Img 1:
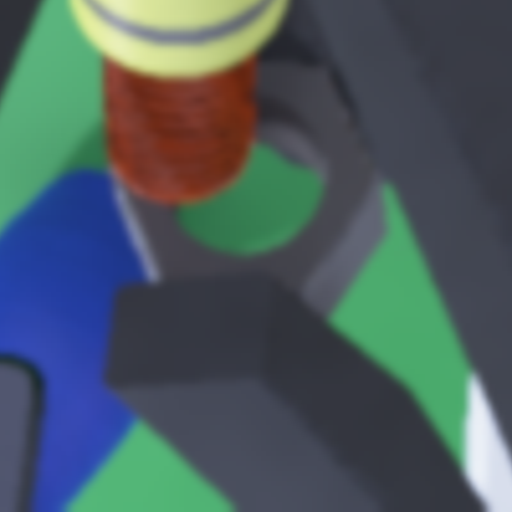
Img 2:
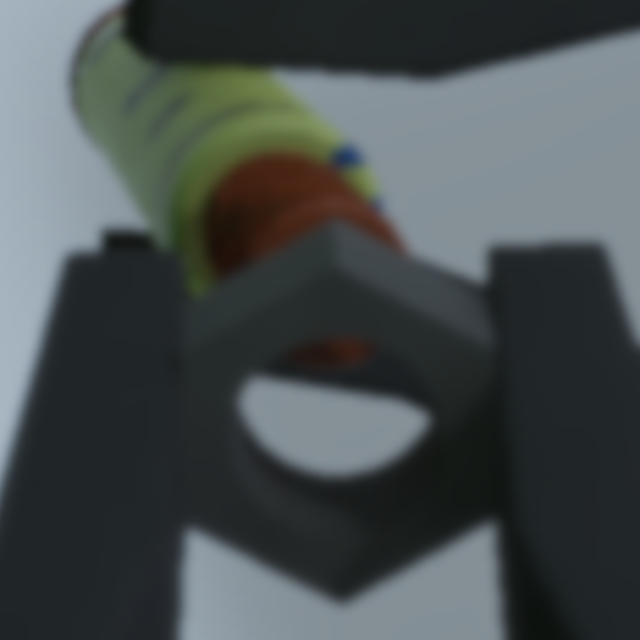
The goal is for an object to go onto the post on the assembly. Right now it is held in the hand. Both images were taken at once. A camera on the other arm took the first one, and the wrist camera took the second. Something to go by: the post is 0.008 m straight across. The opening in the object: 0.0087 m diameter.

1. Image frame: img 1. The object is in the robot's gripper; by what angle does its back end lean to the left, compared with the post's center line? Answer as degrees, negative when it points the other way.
-6
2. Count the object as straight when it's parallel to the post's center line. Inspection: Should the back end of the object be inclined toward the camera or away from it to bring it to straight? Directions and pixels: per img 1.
The back end should be inclined 11° toward the camera.
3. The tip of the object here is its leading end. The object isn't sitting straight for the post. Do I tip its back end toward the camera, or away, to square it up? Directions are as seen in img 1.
Toward
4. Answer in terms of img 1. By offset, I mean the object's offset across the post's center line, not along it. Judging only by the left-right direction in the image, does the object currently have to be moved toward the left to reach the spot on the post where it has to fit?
Yes
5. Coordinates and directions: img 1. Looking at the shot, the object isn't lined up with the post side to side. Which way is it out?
Right
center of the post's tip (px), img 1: [179, 140]
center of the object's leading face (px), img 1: [243, 171]
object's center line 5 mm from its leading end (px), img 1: [251, 208]
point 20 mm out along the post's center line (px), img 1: [180, 348]
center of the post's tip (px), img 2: [331, 287]
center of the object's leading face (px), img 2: [337, 379]
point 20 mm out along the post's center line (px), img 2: [442, 417]
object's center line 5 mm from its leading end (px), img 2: [338, 422]
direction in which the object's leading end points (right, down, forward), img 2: [-0.01, -0.19, 0.98]
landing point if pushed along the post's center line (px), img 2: [325, 362]
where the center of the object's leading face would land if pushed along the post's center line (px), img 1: [244, 141]
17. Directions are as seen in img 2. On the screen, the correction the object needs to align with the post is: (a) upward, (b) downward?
(a) upward
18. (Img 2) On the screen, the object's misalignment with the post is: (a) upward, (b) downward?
(b) downward
